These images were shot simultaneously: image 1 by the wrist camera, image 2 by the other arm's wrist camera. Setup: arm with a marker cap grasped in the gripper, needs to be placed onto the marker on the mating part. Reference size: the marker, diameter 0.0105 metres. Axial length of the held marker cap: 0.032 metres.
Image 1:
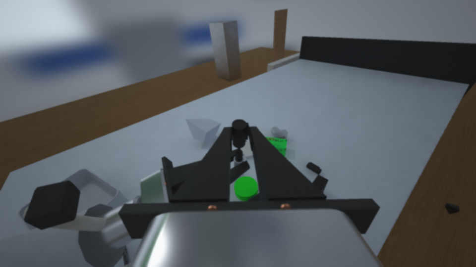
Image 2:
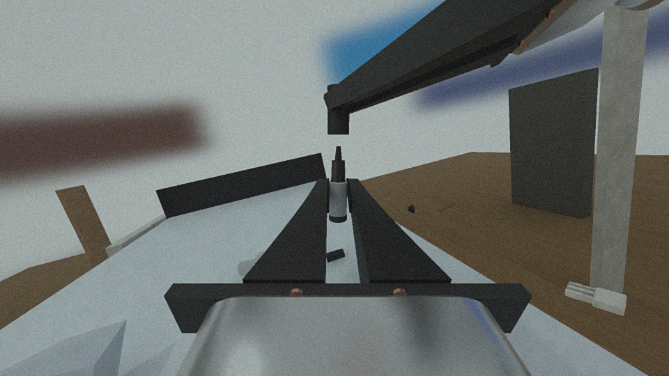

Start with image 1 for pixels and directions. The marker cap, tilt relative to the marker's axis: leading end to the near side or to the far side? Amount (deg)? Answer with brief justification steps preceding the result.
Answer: If it were straight, the marker cap would be seen about 38° from end-on
It's seen about 38° from end-on
Its tail end leans 38 - 38 = 0°
So: 0°
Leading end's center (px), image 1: (239, 143)
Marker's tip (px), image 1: (238, 147)
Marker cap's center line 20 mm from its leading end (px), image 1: (239, 131)
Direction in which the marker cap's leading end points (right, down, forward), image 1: [0.01, 0.66, 0.75]
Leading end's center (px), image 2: (338, 134)
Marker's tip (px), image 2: (338, 146)
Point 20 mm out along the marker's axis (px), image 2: (338, 116)
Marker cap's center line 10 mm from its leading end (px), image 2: (338, 119)
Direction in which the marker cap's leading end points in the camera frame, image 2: [0.00, 0.98, 0.22]
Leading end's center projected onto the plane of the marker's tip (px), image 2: (338, 146)
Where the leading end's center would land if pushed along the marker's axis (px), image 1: (238, 147)
